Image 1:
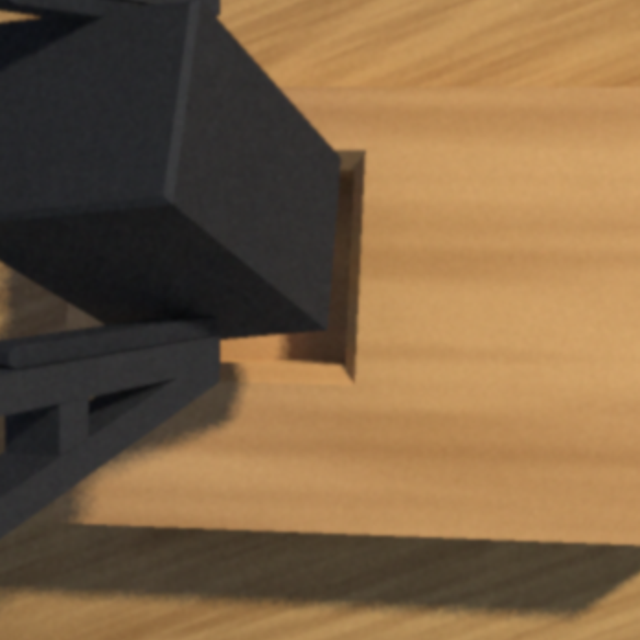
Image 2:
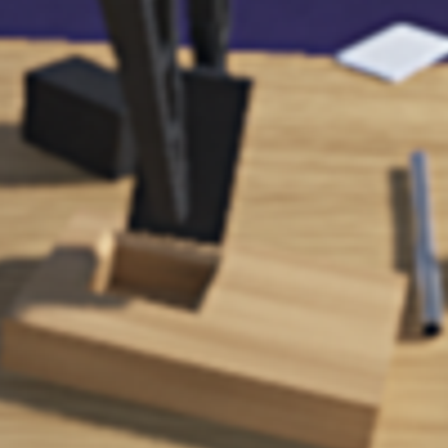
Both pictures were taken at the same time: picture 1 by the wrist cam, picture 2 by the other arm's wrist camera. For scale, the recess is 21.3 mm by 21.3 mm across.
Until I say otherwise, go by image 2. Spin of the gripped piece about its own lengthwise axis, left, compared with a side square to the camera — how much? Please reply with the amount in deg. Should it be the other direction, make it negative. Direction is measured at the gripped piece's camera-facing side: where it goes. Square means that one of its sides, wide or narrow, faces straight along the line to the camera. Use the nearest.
3
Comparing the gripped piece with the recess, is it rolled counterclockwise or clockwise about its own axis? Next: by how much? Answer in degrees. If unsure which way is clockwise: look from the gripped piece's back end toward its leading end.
Counterclockwise, 7°
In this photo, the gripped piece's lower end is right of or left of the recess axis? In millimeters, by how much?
Right, 4.1 mm
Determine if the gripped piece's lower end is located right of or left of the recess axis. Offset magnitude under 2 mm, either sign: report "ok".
Right
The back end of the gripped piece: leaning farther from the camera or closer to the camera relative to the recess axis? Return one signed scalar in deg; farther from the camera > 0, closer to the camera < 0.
19
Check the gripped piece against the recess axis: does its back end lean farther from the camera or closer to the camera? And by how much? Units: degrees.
Farther, 19°
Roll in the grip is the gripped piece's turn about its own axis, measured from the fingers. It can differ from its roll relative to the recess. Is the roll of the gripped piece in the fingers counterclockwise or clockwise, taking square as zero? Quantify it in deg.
Counterclockwise, 6°
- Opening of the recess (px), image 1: [248, 265]
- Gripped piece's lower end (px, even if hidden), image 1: [246, 252]
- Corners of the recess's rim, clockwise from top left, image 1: [161, 166], [347, 168], [337, 365], [150, 361]
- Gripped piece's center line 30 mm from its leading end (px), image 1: [85, 118]
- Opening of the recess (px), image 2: [151, 269]
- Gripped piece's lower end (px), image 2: [176, 233]
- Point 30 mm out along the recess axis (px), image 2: [167, 131]
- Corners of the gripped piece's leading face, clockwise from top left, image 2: [136, 219], [224, 235], [220, 249], [126, 232]
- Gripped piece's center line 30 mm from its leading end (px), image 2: [203, 80]
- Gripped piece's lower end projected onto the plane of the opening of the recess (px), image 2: [171, 271]
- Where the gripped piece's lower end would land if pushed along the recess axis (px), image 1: [284, 255]
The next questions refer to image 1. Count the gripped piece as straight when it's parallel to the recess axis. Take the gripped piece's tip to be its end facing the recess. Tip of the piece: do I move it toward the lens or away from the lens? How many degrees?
Away from the lens, 2°
